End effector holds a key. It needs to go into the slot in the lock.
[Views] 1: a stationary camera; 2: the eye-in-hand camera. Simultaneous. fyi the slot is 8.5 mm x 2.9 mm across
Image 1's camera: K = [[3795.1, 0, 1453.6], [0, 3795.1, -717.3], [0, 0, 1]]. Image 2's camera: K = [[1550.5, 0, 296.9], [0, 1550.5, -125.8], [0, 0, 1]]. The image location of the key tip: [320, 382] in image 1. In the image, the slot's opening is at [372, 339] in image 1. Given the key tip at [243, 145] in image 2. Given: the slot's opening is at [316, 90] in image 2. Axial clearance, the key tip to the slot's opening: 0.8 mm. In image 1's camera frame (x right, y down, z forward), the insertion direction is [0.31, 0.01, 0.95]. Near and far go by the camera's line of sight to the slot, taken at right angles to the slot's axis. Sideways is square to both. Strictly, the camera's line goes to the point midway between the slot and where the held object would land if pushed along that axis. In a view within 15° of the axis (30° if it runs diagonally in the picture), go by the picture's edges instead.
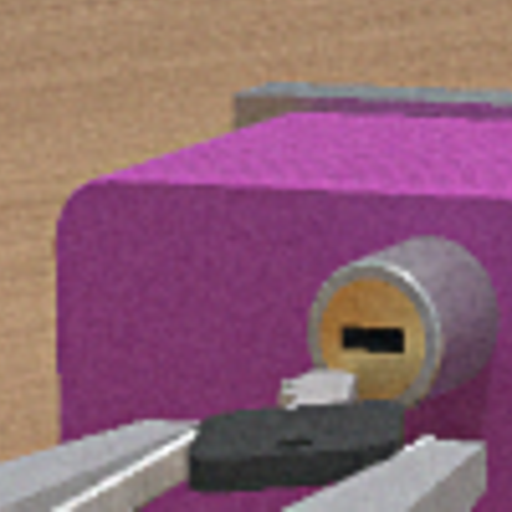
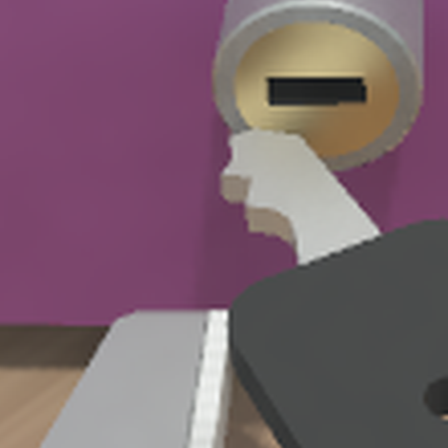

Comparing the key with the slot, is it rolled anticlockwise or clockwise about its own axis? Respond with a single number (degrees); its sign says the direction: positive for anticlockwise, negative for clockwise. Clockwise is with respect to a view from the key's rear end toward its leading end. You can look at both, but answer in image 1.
0

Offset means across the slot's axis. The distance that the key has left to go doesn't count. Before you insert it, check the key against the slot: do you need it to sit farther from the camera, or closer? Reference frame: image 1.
Closer

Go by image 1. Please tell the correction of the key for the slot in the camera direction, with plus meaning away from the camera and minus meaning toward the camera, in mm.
-8.1 mm

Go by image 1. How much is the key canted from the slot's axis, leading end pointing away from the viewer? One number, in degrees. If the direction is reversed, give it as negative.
28
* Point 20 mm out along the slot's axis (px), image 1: [269, 385]
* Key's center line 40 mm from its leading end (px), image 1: [289, 469]
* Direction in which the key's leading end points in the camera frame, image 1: [-0.21, 0.05, 0.98]
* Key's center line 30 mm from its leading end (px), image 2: [410, 361]
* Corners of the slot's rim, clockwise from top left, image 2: [265, 77], [365, 76], [366, 104], [268, 105]
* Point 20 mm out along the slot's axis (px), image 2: [297, 249]
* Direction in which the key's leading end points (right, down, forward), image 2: [-0.43, -0.37, 0.83]
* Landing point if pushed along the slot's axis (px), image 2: [244, 139]
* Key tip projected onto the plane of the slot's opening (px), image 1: [324, 380]

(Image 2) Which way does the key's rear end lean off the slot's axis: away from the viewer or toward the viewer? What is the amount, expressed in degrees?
Toward, 8 degrees

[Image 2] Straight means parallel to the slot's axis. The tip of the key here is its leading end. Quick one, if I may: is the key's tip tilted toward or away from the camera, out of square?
Away

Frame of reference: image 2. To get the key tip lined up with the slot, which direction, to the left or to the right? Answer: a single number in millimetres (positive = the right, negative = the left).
5.5

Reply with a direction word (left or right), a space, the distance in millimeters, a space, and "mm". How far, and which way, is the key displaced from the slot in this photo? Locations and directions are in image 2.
left 5.5 mm
